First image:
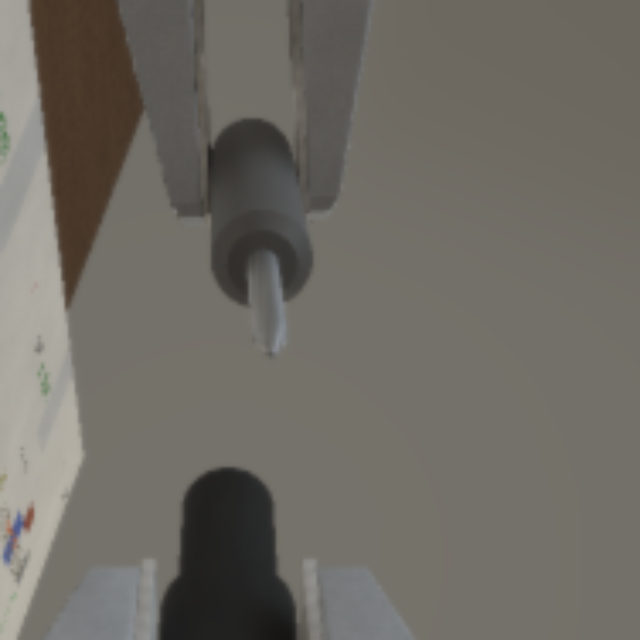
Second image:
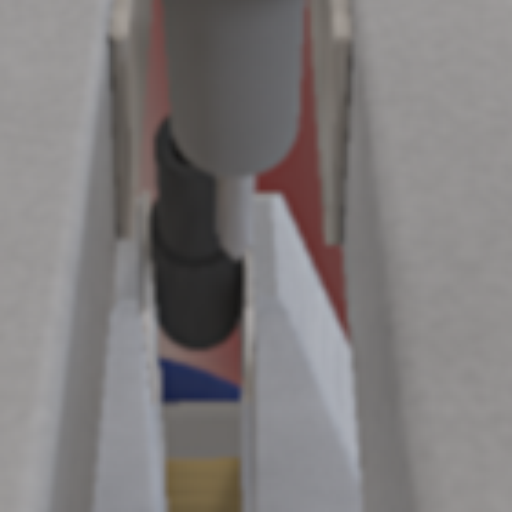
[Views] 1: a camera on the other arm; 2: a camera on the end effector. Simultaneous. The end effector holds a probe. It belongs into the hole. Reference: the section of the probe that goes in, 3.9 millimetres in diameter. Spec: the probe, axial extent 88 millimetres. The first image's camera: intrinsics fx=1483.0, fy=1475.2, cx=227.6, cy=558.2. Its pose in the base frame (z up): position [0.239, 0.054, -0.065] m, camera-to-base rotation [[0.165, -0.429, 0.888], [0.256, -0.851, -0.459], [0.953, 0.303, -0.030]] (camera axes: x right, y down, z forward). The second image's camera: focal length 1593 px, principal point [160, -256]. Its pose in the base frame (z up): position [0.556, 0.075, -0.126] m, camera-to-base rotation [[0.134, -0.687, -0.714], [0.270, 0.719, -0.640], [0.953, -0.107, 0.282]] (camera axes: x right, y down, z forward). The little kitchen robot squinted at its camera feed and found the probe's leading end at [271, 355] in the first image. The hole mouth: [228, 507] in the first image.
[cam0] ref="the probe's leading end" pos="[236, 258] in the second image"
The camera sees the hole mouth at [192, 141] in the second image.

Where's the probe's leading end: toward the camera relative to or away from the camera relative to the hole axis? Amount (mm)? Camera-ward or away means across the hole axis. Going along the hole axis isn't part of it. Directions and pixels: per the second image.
toward, 16 mm
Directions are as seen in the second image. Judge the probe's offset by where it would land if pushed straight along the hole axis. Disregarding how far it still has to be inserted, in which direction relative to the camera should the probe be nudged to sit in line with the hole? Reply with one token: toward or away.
away
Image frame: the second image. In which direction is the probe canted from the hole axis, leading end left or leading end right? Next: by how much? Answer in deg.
right, 1 degree
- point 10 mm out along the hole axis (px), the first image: [228, 468]
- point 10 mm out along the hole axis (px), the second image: [191, 101]
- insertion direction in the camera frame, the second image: [0.03, 0.66, 0.75]
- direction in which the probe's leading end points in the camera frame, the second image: [0.04, 0.66, 0.75]
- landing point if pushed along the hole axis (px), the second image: [236, 268]
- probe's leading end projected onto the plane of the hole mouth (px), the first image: [272, 365]
